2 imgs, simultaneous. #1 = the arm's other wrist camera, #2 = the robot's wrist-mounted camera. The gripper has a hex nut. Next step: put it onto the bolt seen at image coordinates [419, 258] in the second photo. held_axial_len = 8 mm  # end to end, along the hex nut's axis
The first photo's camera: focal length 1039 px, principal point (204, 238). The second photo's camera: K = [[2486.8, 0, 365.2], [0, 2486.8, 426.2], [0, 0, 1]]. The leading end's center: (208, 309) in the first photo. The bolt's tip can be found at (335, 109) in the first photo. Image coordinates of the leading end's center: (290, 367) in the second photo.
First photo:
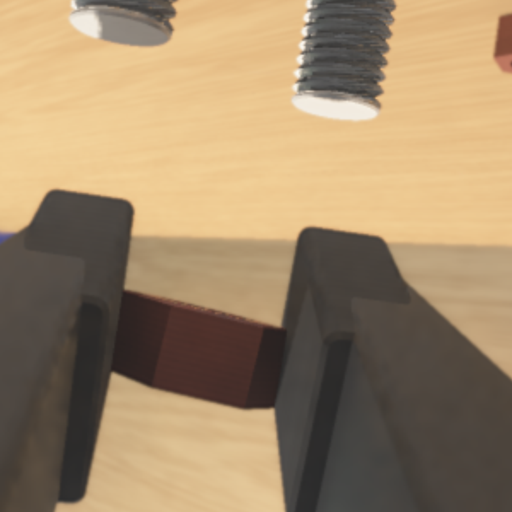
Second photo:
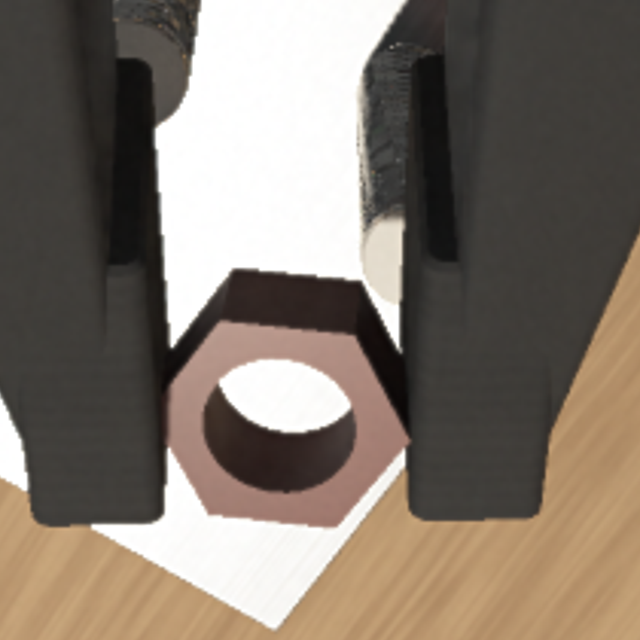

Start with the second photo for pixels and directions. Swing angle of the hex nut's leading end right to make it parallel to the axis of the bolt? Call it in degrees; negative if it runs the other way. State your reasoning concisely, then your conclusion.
Leading end at (290, 367)
10 mm back along its center line: (277, 438)
If it were straight, that would be at (288, 432)
The difference has a component of 11.2 px left
At about 14.37 px/mm, that's 11.2 / 14.37 = 0.8 mm
Its rear end leans asin(0.8 / 10) = 5° that way, so its leading end points right
Answer: -5
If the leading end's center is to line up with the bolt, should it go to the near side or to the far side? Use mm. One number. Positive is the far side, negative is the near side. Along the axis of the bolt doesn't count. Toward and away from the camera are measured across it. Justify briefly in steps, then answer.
The second photo: leading end at (290, 367), bolt at (419, 258)
The first photo: leading end at (208, 309), bolt at (335, 109)
Let g be the gap along the axis, d the offset away from the second photo's camera, and s the offset to the right in the second photo
s ≈ -10.1 mm
In the second photo it looks 7.2 mm out along the axis: 0.41 g + 0.91 d + 0.05 s = 7.2
In the first photo it looks 22.3 mm out along the axis: 0.97 g + 0.23 d + 0.03 s = 22.3
Solving: g = 23.8 mm, d = -2.3 mm
Answer: 2.3
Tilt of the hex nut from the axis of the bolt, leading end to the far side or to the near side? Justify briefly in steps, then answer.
Leading end at (290, 367)
10 mm back along its center line: (277, 438)
If it were straight, that would be at (288, 432)
The difference has a component of 6.0 px to the far side
At about 12.64 px/mm, that's 6.0 / 12.64 = 0.5 mm
Its rear end leans asin(0.5 / 10) = 3° that way, so its leading end points to the near side
Answer: Near side
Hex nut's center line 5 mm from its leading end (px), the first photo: (196, 356)
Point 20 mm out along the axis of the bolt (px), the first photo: (306, 290)
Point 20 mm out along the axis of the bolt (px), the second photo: (427, 369)
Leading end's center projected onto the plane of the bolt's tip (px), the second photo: (294, 236)
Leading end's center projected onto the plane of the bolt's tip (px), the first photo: (244, 88)
